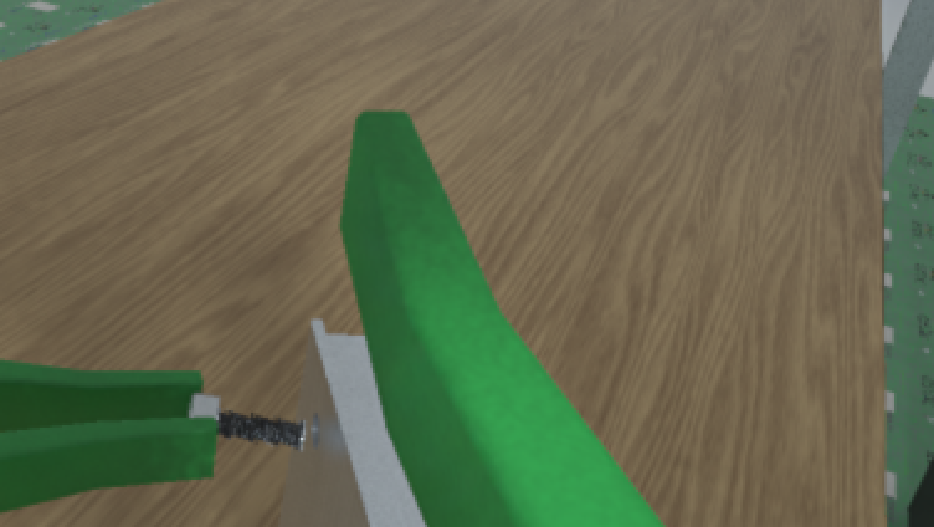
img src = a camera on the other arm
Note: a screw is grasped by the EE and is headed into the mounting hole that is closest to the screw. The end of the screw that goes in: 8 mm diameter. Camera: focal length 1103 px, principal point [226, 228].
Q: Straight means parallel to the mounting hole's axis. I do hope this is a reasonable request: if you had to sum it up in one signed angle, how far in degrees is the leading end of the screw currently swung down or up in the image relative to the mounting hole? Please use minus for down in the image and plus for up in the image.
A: -7°
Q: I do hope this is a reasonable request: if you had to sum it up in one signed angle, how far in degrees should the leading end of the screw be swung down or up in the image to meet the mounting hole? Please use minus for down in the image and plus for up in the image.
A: +7°
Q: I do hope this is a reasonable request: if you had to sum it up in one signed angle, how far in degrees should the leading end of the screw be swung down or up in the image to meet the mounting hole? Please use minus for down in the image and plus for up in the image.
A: +7°
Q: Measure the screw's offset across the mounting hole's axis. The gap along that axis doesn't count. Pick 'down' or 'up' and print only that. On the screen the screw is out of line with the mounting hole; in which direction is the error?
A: down
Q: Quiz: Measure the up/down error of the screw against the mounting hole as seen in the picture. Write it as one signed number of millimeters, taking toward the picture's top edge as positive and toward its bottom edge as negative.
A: -1.1 mm
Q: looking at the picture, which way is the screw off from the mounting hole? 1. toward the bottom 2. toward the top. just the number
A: 1
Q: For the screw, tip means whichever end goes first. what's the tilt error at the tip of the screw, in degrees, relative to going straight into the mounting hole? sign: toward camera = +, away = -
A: +8°
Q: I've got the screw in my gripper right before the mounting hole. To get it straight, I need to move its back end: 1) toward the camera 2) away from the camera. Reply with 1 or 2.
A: 1
